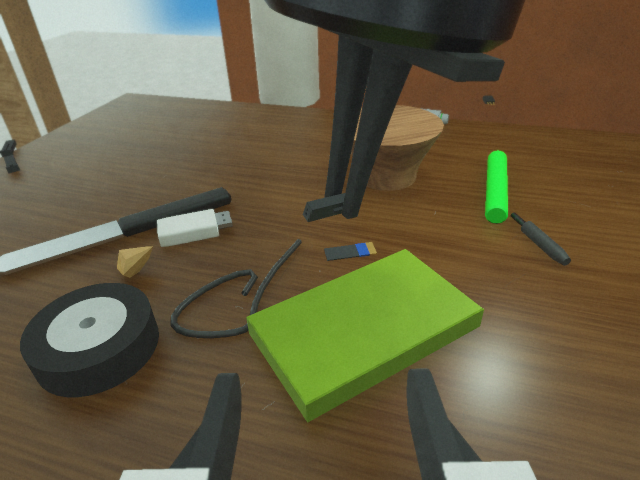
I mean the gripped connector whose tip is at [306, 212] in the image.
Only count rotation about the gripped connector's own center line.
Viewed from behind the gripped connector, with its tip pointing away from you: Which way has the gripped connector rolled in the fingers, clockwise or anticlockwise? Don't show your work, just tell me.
Anticlockwise
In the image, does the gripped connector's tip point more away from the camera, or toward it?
Toward
